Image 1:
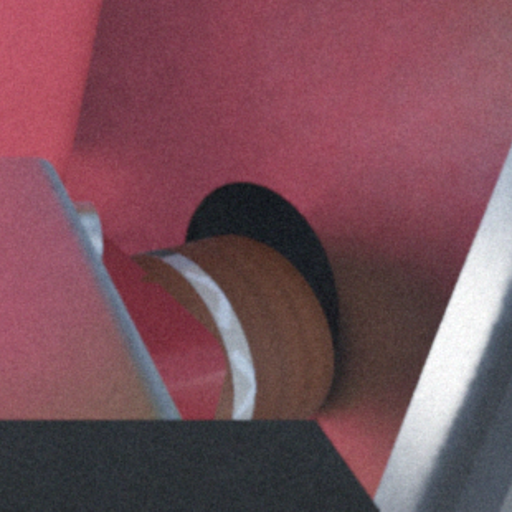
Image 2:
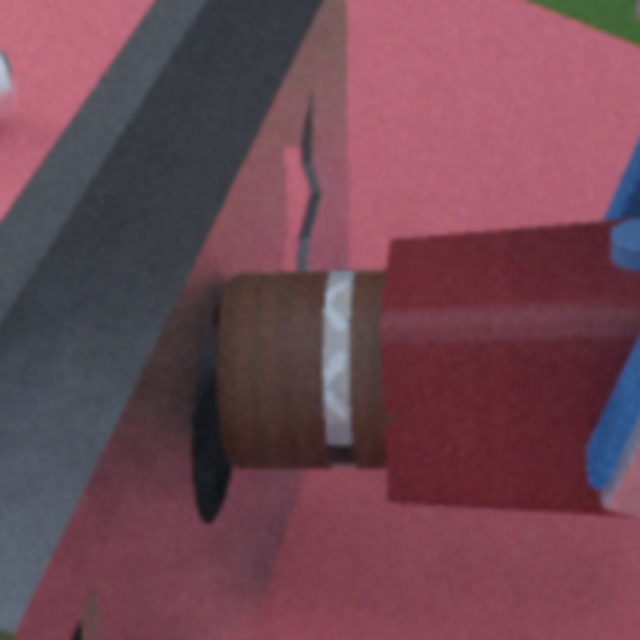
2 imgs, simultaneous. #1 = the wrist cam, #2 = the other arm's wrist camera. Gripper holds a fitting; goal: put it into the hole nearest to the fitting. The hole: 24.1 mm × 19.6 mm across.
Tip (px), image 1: (258, 325)
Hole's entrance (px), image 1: (252, 284)
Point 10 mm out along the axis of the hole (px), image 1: (181, 292)
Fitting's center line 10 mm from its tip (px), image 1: (188, 343)
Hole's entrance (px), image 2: (217, 412)
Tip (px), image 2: (232, 371)
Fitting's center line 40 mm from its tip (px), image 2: (614, 366)
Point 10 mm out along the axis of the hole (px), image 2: (309, 420)
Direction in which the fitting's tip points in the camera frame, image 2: [-0.98, 0.00, 0.18]
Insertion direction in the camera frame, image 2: [-0.97, -0.08, 0.23]
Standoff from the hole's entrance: 1 mm
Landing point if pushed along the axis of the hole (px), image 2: (222, 370)
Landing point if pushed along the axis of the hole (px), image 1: (266, 324)

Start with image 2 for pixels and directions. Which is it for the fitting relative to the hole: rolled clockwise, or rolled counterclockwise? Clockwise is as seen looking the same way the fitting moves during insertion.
Clockwise

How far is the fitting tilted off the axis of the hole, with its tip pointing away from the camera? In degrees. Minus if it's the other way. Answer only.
-3

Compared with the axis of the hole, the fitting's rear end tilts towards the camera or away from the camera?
Away

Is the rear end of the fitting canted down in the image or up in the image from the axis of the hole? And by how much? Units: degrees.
Up, 5 deg

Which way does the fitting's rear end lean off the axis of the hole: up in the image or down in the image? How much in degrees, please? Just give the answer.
Up, 5 deg

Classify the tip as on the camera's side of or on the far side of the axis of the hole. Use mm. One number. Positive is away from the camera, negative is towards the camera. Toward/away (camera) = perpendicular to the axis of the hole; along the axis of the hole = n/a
1

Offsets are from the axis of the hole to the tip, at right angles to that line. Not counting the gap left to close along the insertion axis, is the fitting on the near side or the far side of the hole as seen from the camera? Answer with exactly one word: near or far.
far
